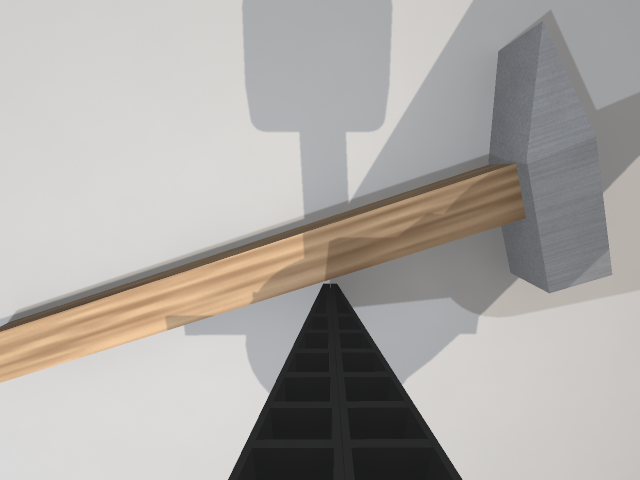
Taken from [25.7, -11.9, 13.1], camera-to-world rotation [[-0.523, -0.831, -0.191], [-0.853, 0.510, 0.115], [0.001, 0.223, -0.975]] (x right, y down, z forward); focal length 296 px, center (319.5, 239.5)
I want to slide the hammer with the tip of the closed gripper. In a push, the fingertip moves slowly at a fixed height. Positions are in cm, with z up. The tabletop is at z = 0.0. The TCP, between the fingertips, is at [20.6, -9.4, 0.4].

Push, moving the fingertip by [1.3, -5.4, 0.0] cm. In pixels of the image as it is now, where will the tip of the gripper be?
[421, 215]

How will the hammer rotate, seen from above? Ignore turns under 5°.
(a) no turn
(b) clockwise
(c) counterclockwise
b
